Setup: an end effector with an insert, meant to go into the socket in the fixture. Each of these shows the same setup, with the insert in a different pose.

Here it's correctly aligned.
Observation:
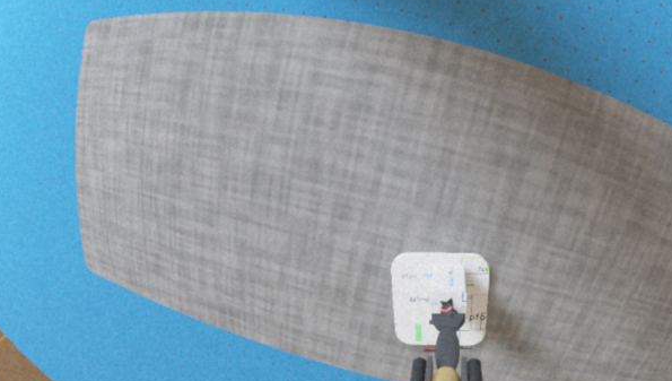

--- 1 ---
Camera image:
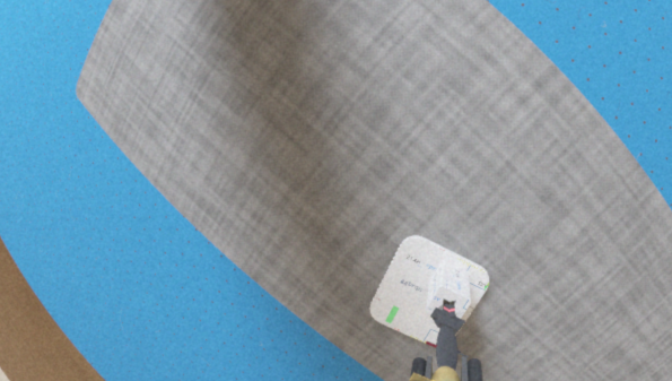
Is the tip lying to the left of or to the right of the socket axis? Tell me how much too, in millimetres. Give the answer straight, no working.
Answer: 0 mm
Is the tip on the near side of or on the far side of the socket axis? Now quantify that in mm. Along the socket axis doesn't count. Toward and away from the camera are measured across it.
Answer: 0 mm
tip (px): (448, 306)

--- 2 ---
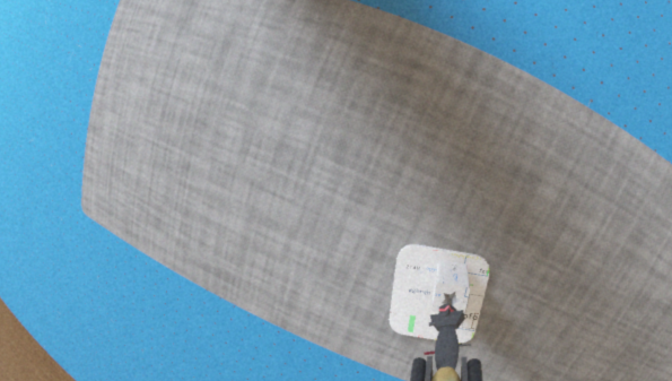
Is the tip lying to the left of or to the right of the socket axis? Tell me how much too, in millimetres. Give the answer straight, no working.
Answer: left, 2 mm
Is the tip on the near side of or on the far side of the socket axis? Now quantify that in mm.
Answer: near side, 2 mm
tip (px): (447, 305)

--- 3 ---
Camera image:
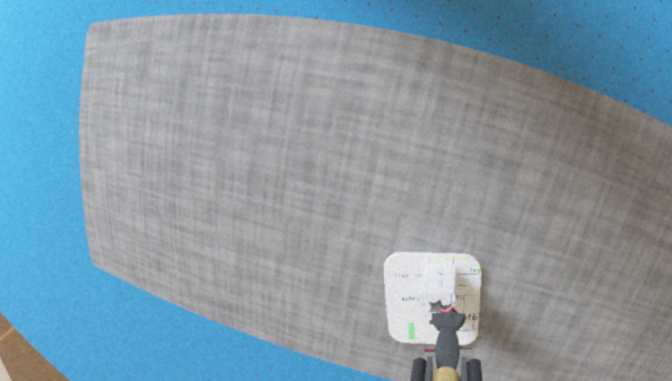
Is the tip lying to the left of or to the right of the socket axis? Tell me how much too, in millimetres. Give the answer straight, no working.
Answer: right, 6 mm
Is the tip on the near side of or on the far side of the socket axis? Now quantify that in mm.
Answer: near side, 1 mm
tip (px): (448, 306)

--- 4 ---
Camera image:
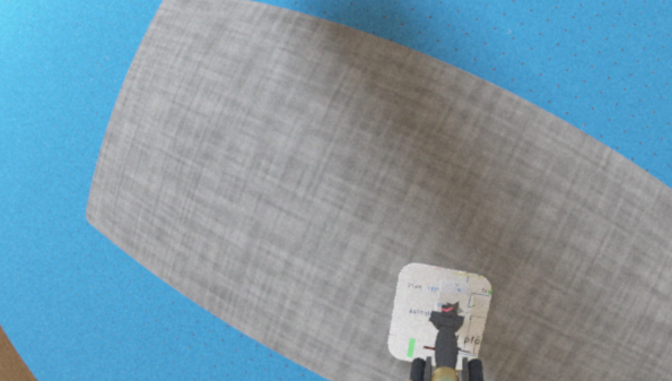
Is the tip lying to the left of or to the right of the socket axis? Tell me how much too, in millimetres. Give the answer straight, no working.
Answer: left, 3 mm
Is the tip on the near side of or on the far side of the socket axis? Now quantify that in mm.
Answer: near side, 3 mm
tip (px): (447, 306)

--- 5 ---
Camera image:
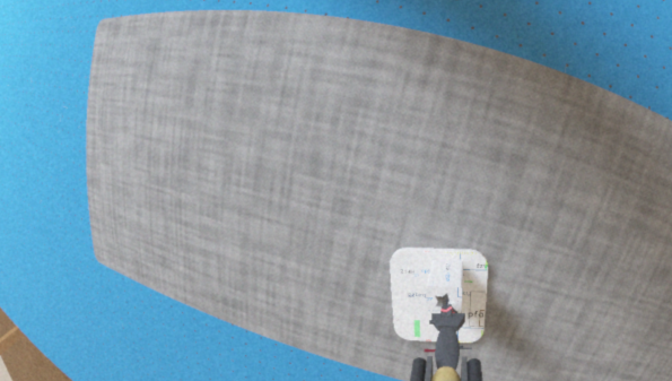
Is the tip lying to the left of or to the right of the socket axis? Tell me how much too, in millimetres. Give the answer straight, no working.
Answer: right, 3 mm
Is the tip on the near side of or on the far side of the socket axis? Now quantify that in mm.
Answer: far side, 2 mm
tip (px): (448, 306)

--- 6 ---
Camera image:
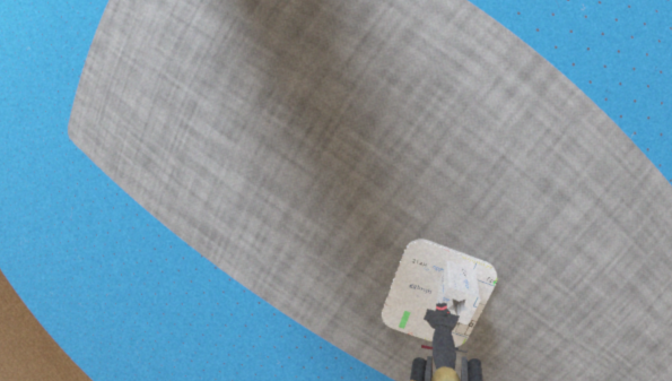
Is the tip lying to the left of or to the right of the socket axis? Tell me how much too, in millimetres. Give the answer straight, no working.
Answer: left, 9 mm
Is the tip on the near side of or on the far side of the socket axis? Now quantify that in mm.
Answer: near side, 1 mm
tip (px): (441, 305)

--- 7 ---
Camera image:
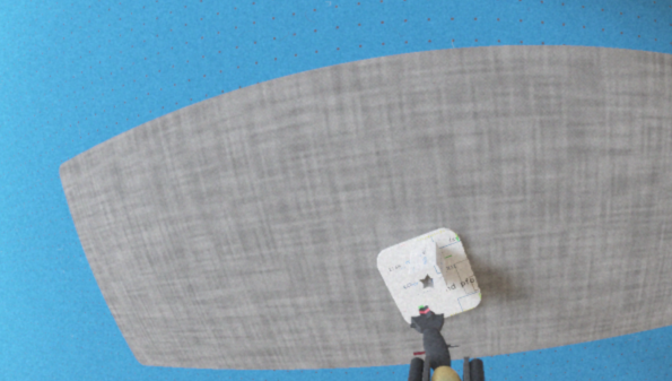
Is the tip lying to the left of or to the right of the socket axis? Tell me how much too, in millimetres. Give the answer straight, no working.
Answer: left, 2 mm
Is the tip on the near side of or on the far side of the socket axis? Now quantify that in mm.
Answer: 0 mm
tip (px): (424, 308)
